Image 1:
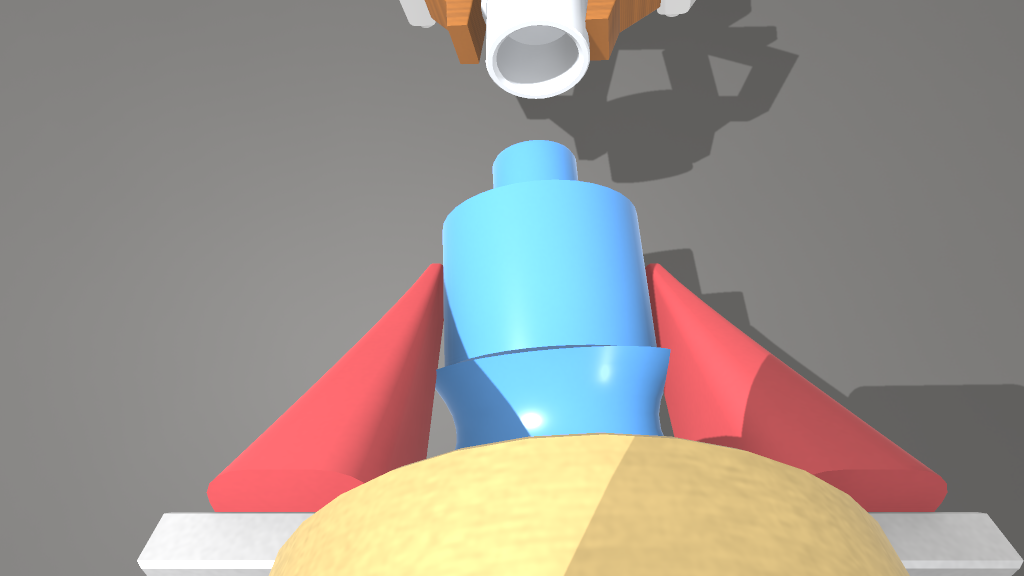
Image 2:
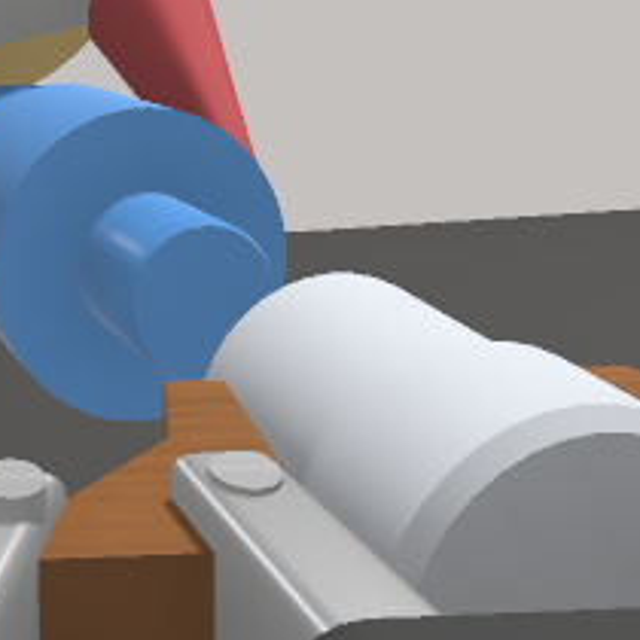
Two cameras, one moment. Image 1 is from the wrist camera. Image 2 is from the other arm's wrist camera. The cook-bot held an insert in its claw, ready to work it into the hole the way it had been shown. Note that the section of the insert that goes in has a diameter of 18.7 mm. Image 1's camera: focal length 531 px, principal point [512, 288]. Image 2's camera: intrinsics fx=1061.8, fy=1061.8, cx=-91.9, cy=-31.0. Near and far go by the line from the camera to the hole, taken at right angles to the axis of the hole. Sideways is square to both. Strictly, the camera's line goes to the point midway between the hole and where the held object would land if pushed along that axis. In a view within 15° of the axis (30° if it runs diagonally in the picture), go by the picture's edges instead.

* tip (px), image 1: [534, 163]
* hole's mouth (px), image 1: [537, 63]
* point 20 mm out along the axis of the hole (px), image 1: [539, 130]
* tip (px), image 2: [205, 302]
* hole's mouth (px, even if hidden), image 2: [328, 409]
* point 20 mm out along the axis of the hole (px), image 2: [225, 322]
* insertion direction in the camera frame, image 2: [0.16, 0.06, -0.98]
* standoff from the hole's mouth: 28.0 mm
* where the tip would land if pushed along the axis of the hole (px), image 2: [343, 419]
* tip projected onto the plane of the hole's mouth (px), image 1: [532, 67]
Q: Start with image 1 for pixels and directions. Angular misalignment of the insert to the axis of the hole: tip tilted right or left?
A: left
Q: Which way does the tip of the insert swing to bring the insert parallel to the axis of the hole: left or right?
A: right
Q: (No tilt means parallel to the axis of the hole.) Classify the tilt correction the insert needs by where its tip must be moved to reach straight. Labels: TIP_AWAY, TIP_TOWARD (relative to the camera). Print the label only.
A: TIP_AWAY
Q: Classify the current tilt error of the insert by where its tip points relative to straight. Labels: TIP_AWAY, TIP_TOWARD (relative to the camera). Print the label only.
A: TIP_TOWARD
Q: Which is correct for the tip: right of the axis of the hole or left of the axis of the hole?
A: left
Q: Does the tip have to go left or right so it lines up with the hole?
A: right
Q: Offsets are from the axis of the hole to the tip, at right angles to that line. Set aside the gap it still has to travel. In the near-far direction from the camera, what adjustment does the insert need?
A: Move it nearer the camera.
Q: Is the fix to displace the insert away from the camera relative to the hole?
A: No
